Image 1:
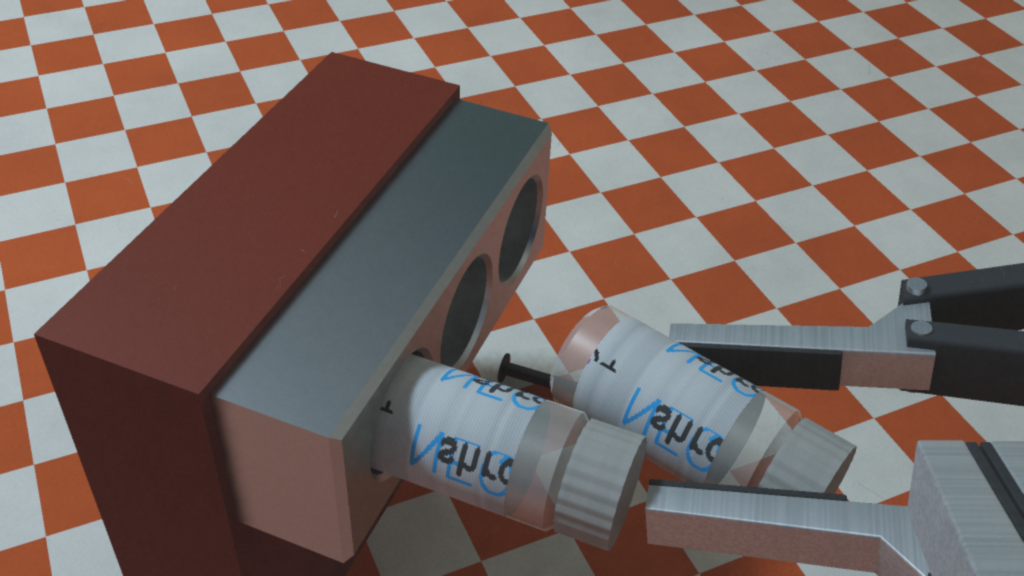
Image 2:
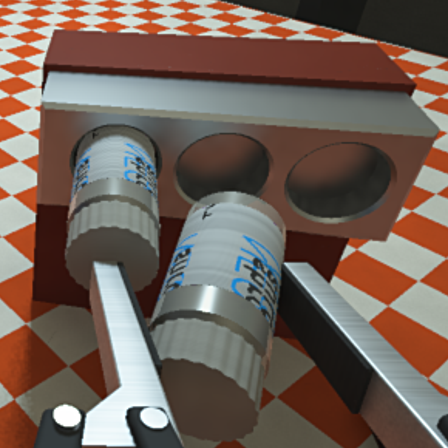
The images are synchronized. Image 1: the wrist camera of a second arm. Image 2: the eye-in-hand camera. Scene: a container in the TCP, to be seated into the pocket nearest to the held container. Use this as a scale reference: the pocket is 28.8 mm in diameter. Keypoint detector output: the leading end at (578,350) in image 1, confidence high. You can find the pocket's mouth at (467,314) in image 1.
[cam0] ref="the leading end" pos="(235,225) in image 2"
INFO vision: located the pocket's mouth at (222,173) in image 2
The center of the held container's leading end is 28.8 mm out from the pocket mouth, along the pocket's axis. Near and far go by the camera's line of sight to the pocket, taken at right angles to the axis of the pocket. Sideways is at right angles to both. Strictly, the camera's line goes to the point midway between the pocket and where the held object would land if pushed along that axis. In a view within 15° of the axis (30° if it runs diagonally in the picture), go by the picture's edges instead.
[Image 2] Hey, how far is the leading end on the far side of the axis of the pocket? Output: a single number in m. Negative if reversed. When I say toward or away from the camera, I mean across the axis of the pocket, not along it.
0.000
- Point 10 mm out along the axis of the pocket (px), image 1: (505,326)
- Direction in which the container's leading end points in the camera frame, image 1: [-0.79, -0.46, 0.40]
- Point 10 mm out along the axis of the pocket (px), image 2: (226,190)
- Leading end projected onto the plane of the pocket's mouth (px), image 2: (222,174)
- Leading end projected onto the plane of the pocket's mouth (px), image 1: (467,315)
